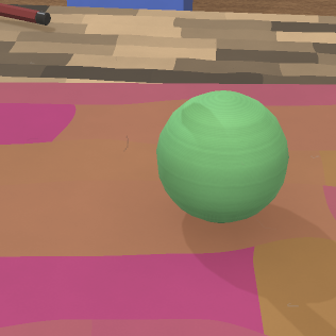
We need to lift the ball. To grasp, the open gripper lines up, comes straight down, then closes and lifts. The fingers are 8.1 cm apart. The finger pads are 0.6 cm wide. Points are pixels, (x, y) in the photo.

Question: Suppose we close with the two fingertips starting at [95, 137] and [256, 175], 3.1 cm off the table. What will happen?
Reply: A finger hits the ball on the way in.
